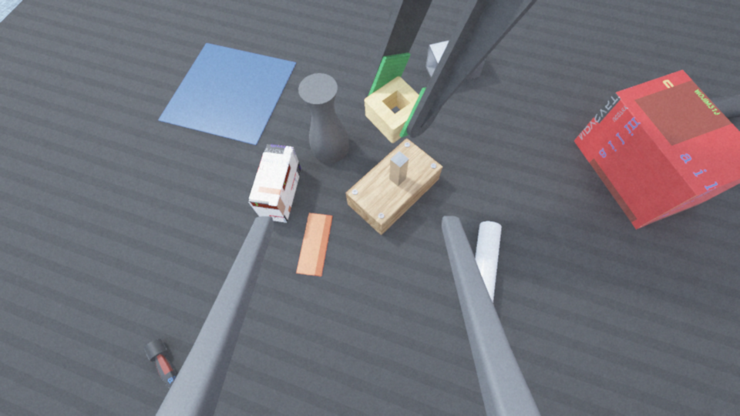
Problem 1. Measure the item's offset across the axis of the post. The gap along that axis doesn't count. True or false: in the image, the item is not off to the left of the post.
False
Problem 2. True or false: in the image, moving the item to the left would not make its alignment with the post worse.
False
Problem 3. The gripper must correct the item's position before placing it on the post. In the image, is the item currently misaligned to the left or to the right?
To the left
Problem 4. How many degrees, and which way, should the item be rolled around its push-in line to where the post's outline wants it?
7° counterclockwise.
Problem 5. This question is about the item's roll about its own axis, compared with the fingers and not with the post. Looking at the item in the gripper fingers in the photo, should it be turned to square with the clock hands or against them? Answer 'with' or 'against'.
against
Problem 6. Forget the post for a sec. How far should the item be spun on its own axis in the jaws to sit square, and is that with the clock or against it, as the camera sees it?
4 degrees against the clock
